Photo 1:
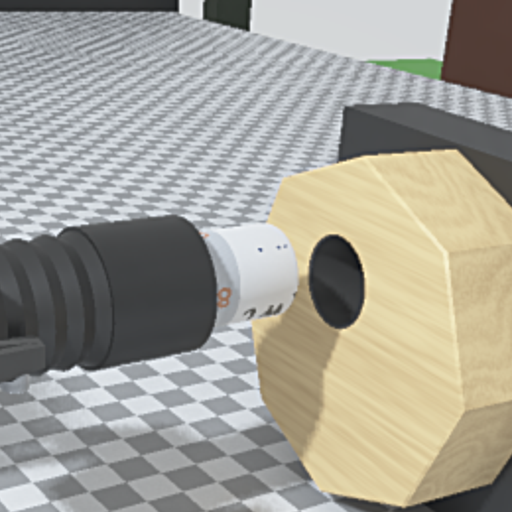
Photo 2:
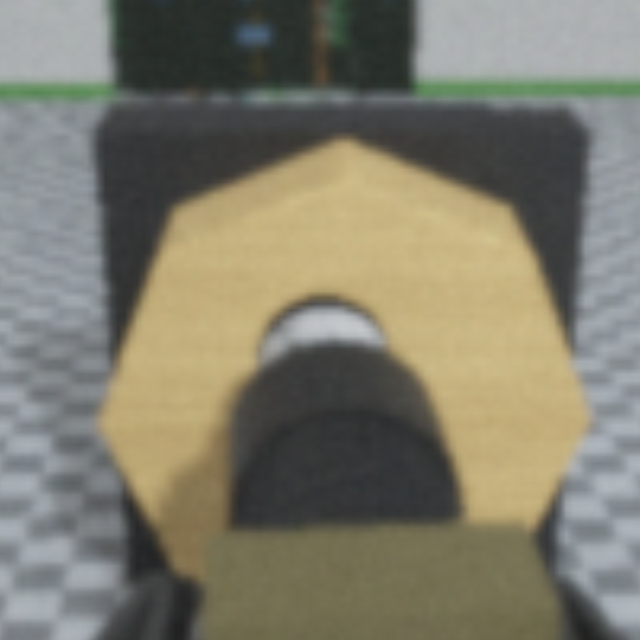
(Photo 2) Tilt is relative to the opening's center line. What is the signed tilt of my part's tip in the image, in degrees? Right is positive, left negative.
-3°
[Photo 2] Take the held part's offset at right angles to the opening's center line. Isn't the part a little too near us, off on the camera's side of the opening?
Yes
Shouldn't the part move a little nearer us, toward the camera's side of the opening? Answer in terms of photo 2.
No
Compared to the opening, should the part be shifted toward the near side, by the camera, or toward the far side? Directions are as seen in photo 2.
Toward the far side, 5 mm.
